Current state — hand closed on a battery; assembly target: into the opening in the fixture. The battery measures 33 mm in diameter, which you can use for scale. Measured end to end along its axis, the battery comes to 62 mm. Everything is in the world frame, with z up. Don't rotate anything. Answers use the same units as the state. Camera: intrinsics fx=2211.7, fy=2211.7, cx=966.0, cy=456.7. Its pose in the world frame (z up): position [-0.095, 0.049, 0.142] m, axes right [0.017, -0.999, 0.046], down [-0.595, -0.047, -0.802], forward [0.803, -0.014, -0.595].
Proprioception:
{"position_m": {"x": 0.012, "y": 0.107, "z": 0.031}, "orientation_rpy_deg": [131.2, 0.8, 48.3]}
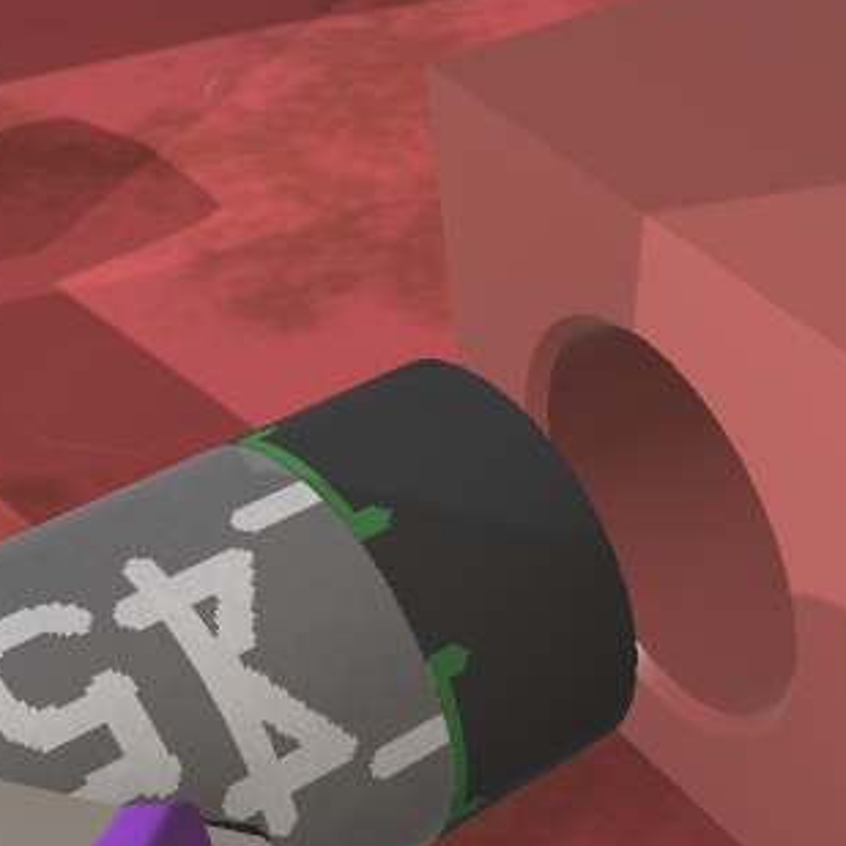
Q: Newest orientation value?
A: [131.2, 0.8, 48.3]
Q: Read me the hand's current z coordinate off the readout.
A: 0.031 m
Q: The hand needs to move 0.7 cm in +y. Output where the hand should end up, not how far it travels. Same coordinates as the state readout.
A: {"x": 0.012, "y": 0.114, "z": 0.031}
